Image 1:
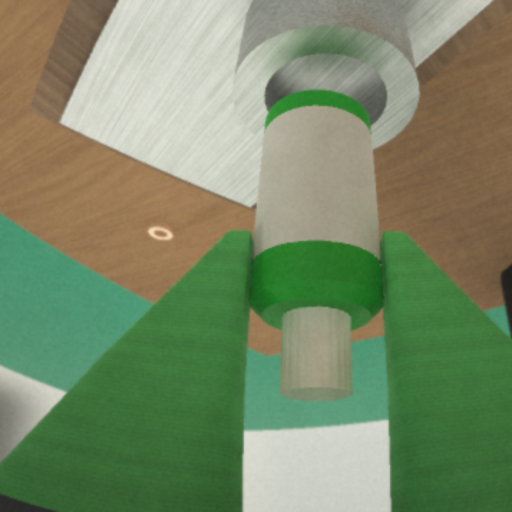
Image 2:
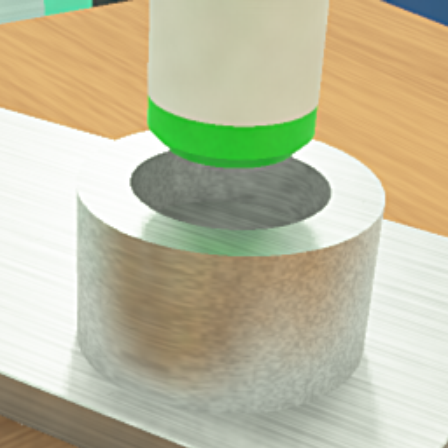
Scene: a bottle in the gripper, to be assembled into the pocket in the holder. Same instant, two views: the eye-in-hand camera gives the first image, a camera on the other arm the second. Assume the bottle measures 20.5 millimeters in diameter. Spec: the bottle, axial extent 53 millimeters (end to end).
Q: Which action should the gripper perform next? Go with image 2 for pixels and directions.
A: It's lined up and straight, so guide it straight in.
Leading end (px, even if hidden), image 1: (317, 119)
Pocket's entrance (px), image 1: (325, 100)
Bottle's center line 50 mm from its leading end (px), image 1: (316, 376)
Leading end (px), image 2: (230, 140)
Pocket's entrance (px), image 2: (230, 184)
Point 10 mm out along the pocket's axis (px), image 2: (236, 107)
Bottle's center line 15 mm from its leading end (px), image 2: (238, 19)
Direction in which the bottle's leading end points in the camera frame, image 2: [-0.04, 0.82, 0.57]
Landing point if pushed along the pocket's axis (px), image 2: (227, 179)
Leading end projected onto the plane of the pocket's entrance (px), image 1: (318, 101)
